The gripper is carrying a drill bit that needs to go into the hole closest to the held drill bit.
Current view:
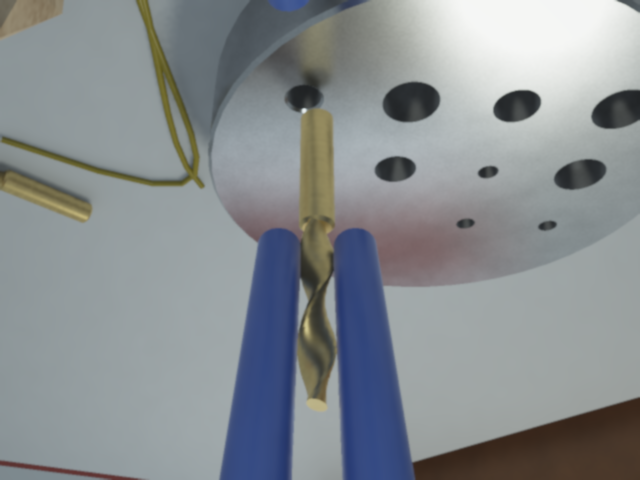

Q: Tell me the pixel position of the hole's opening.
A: (304, 99)
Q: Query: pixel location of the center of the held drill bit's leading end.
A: (316, 117)
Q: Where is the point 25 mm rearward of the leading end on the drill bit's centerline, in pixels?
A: (316, 180)
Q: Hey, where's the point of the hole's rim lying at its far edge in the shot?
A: (304, 111)
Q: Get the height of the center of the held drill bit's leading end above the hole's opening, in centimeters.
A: 0.8 cm
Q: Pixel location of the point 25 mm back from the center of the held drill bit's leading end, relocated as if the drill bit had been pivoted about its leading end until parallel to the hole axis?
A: (316, 180)
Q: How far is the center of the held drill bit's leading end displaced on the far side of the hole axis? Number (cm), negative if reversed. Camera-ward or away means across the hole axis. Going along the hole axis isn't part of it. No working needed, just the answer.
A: 0.0
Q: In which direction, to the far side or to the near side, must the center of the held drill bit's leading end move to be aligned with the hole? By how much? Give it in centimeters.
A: 0.0 cm
